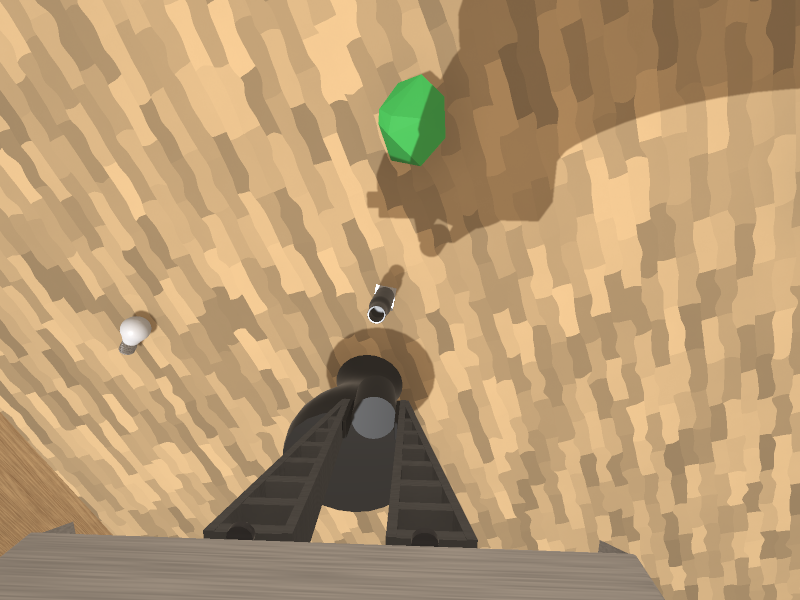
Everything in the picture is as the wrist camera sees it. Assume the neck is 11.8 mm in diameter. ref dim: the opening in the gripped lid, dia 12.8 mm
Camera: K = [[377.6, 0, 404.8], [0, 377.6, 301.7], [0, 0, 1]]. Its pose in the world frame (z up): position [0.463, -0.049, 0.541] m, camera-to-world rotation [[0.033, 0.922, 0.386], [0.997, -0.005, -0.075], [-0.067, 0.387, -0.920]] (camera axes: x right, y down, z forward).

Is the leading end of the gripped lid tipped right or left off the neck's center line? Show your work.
Leading end at x=376, y=393
20 mm back along its center line: x=374, y=414
If it were straight, that would be at x=370, y=417
The difference has a component of 2.7 px right
At about 2.75 px/mm, that's 2.7 / 2.75 = 1.0 mm
Its tail end leans asin(1.0 / 20) = 3° that way, so its leading end points left
Final answer: left
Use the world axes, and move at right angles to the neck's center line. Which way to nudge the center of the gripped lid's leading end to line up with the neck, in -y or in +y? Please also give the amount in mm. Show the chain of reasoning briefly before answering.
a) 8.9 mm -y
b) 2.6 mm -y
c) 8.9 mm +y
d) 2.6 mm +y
Move right ≈ -12.4 mm, along [0.34, 0.94, 0.03]
Move away from the camera ≈ -8.0 mm, along [0.92, -0.34, 0.19]
y: -12.4 × 0.94 + -8.0 × -0.34 = -8.9 mm
Final answer: a
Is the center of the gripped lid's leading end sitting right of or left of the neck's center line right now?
right
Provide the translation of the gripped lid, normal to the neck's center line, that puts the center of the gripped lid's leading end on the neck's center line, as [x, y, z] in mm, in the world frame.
[-11.6, -8.9, -1.8]
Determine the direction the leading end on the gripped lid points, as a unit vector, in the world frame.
[0.24, -0.11, -0.96]
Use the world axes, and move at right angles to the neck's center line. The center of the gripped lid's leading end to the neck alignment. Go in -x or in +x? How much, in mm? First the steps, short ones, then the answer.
Move right ≈ -12.4 mm, along [0.34, 0.94, 0.03]
Move away from the camera ≈ -8.0 mm, along [0.92, -0.34, 0.19]
x: -12.4 × 0.34 + -8.0 × 0.92 = -11.6 mm
Final answer: -x, 11.6 mm
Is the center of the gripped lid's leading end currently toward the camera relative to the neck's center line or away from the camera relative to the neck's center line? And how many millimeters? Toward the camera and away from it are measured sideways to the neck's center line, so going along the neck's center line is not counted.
away, 8.0 mm
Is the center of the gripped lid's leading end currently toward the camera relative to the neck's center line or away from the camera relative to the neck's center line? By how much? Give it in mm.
away, 8.0 mm
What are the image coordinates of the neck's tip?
x=376, y=314
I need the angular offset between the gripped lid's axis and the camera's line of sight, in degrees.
22°
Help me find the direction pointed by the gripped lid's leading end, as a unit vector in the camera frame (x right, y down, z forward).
[-0.04, -0.15, 0.99]
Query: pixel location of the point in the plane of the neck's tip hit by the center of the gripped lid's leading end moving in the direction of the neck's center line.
x=390, y=332
